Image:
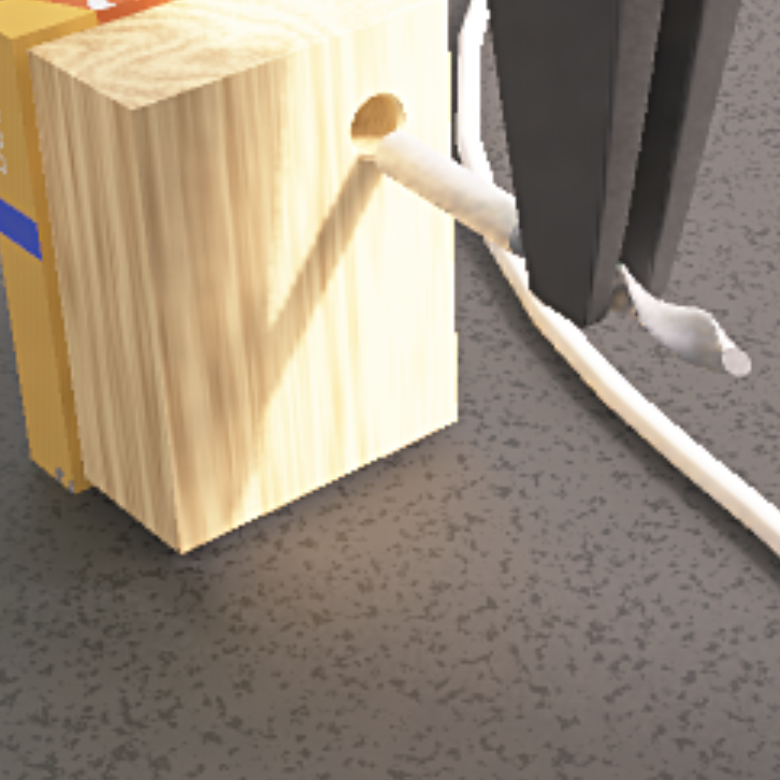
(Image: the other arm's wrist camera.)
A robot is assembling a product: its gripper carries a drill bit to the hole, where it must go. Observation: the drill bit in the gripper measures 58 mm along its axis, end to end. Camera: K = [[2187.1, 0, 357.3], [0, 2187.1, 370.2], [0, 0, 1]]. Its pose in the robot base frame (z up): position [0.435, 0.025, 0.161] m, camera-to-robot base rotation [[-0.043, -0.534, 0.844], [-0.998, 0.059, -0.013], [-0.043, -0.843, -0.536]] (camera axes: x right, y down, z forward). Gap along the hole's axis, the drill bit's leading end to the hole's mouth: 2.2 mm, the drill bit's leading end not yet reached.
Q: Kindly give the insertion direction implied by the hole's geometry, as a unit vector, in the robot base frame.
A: [0.81, 0.58, 0.00]

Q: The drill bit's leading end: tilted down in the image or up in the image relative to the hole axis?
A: Up

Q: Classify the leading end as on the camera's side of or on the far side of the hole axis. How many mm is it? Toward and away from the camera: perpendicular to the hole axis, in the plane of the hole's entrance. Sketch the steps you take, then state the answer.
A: Leading end at (390, 151), hole at (377, 126)
Gap along the axis ≈ 2.2 mm
Pushed straight in, it lands at (379, 144)
Its miss has a component of 9.9 px away from the camera
Scale that way ≈ 6.08 px/mm
Offset = 9.9 / 6.08 = 1.6 mm
Final answer: 1.6 mm to the far side

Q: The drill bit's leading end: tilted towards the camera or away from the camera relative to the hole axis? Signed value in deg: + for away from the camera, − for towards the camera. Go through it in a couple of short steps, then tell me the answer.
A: Leading end at (390, 151)
50 mm back along its center line: (682, 329)
If it were straight, that would be at (700, 314)
The difference has a component of 8.5 px towards the camera
At about 5.85 px/mm, that's 8.5 / 5.85 = 1.5 mm
Its rear end leans asin(1.5 / 50) = 2° that way, so its leading end points away from the camera
Final answer: 2

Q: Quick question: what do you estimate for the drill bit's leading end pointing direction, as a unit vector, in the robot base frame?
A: [0.84, 0.54, 0.01]

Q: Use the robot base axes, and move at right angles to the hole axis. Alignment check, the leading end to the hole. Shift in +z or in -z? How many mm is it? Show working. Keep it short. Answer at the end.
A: Move down in the image ≈ -1.8 mm, along [-0.37, 0.51, -0.78]
Move away from the camera ≈ -1.6 mm, along [0.45, -0.63, -0.63]
z: -1.8 × -0.78 + -1.6 × -0.63 = 2.4 mm
Final answer: 2.4 mm +z

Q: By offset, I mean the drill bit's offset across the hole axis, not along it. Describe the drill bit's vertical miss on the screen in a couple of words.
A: Too far down

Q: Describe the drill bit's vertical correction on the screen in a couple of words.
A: Move it up

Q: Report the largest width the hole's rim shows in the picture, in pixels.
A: 62

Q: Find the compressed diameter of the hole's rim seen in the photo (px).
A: 44

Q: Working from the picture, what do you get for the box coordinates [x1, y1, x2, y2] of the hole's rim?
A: [353, 97, 401, 155]

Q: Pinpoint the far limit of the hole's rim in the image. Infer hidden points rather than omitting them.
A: (396, 136)

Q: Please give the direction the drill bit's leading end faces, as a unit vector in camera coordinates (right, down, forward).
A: [-0.58, -0.43, 0.69]

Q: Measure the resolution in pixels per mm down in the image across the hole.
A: 8.6

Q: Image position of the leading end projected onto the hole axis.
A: (389, 132)
